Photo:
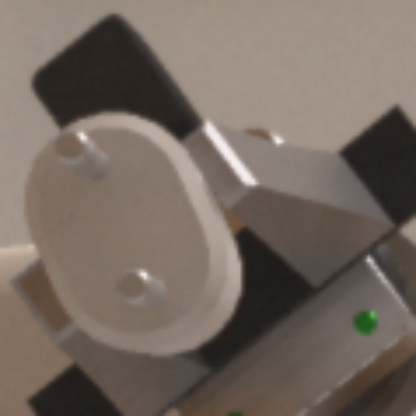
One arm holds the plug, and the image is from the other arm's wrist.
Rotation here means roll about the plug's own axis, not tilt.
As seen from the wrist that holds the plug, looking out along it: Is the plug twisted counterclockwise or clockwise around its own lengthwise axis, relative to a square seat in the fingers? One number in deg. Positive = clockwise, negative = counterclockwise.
-14
